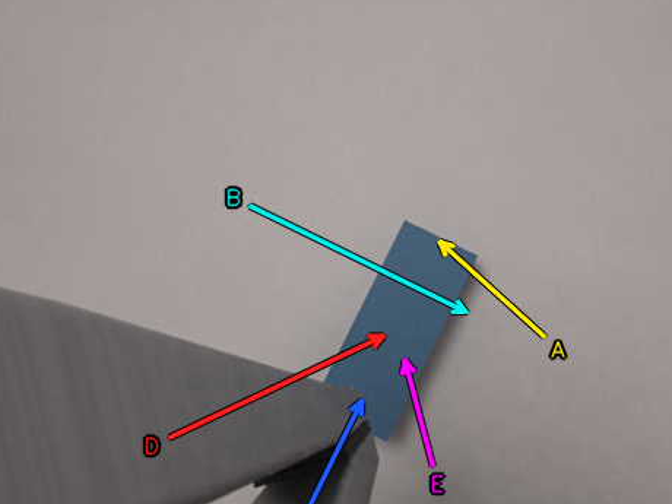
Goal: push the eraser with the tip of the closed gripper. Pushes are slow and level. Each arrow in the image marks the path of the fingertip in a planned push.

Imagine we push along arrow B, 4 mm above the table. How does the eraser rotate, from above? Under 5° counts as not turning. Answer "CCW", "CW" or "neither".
CW
